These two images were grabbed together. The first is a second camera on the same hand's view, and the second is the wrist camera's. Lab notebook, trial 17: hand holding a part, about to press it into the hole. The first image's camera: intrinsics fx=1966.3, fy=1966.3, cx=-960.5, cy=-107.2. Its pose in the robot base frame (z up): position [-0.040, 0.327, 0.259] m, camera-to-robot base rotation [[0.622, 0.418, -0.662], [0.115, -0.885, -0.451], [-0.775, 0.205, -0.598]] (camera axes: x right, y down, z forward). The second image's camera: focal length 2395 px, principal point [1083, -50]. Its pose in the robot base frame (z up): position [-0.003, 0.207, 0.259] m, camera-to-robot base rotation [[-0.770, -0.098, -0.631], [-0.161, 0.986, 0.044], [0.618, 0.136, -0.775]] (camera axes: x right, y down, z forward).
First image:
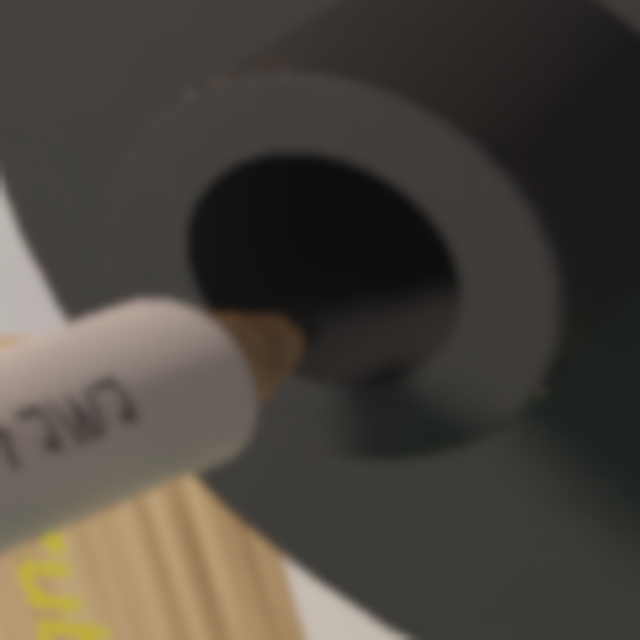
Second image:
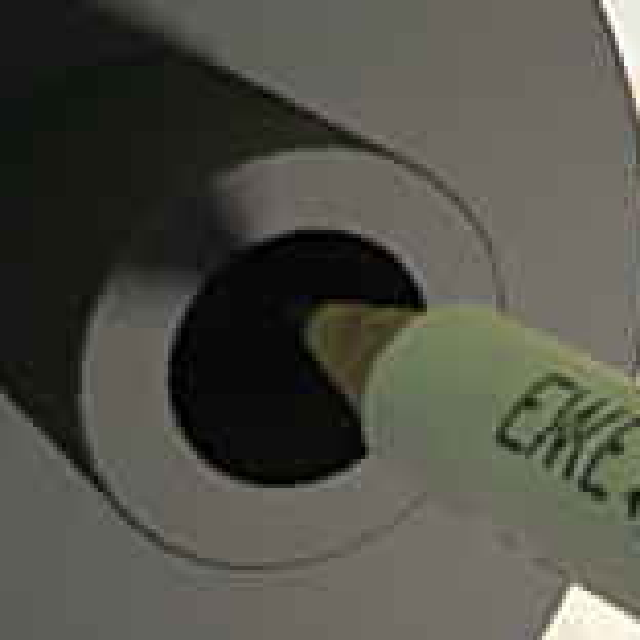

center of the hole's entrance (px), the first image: [317, 269]
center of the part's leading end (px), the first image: [313, 328]
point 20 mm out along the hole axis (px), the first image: [201, 365]
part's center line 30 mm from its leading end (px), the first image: [61, 424]
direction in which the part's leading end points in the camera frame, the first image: [0.86, -0.10, 0.49]
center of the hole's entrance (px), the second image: [303, 358]
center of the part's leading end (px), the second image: [294, 309]
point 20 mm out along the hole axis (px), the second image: [425, 447]
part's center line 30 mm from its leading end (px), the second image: [565, 458]
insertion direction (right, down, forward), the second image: [-0.62, -0.14, 0.77]
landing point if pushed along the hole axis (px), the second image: [286, 303]
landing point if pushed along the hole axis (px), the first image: [321, 322]
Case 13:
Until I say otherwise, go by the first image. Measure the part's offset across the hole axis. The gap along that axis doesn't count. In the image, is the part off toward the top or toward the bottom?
Bottom
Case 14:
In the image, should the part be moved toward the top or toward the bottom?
Top
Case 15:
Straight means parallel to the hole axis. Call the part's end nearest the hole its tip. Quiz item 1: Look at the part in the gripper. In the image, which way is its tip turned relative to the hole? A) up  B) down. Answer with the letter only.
B
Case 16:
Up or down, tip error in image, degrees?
Down 3.8°
